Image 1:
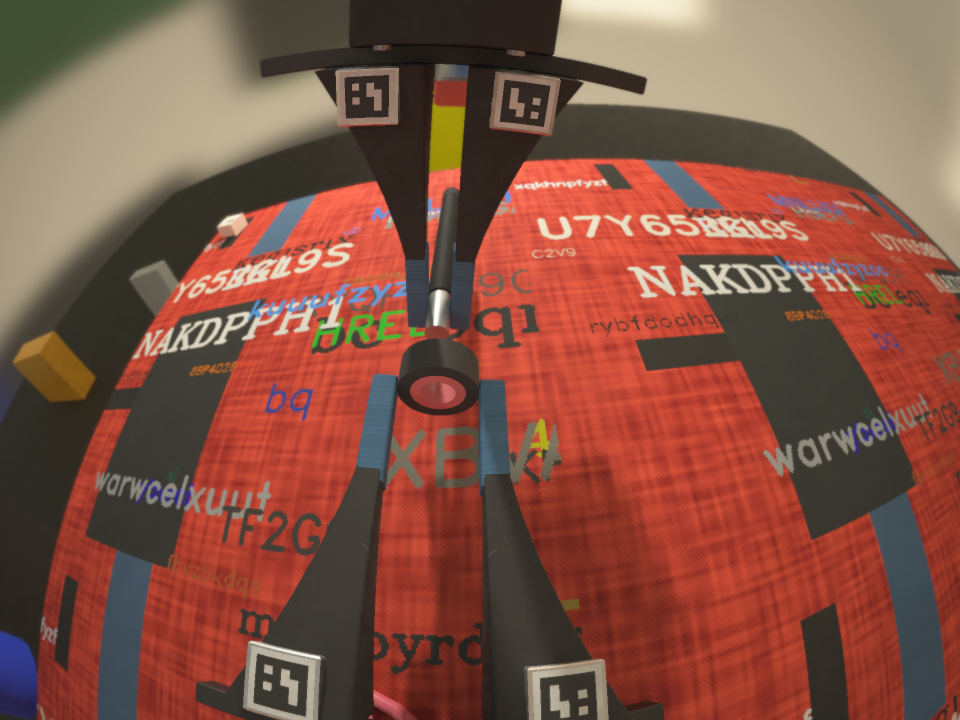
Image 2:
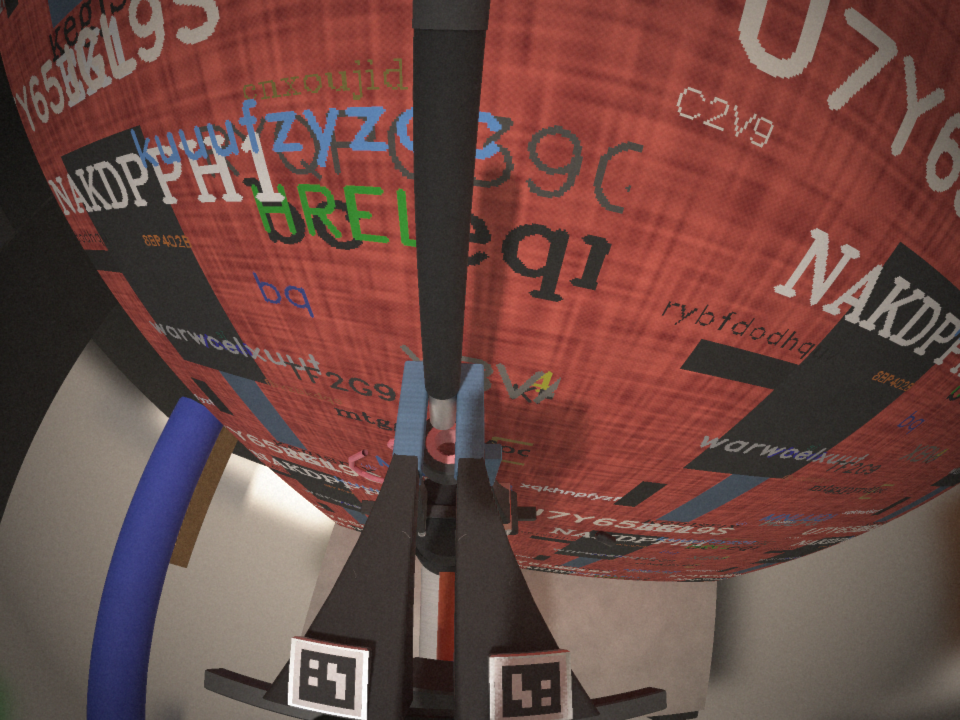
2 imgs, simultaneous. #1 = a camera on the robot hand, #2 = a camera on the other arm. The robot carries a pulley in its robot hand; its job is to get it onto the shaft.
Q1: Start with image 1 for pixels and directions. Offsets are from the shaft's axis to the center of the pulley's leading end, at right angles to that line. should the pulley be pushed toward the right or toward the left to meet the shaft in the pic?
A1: toward the left

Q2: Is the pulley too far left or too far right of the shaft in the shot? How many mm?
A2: Right, 2 mm

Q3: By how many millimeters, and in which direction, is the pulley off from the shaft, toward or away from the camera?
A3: 2 mm toward the camera

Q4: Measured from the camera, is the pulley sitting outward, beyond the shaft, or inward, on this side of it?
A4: Inward

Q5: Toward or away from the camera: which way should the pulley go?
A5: Away from the camera
